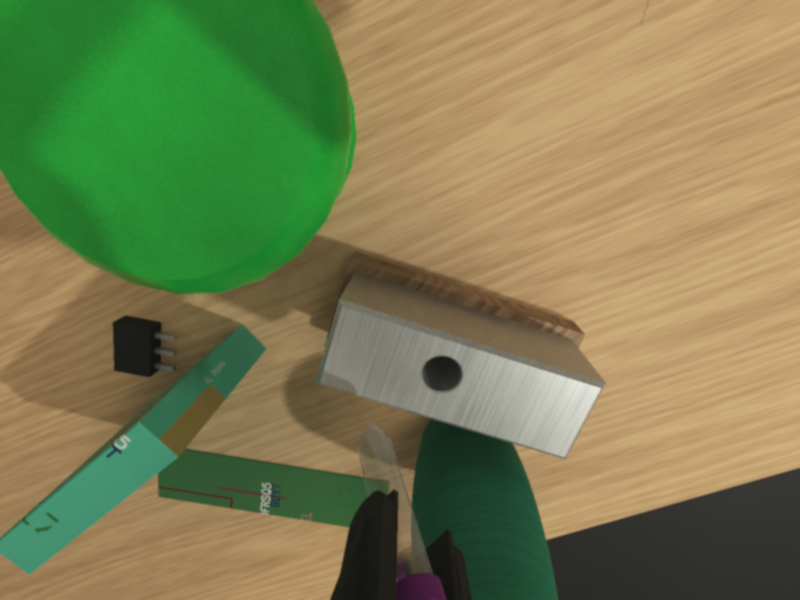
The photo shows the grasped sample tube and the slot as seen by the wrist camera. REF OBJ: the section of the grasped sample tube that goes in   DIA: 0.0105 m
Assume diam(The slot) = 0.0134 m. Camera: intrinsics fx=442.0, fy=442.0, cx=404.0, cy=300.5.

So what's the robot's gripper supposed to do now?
Tilt the grasped sample tube's tail end 17 degrees to the left and 6 degrees toward the viewer, pivoting on its leading end. Shift the grasped sample tube 23 mm to the right and 14 mm toward the viewer. Then guide it straight in.
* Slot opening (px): (441, 374)
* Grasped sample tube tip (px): (368, 425)
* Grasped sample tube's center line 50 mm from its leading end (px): (407, 570)
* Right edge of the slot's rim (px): (461, 376)
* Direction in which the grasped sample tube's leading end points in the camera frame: [-0.25, -0.42, 0.87]
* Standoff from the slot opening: 12 mm
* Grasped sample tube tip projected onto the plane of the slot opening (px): (372, 405)
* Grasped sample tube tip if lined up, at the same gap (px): (443, 392)
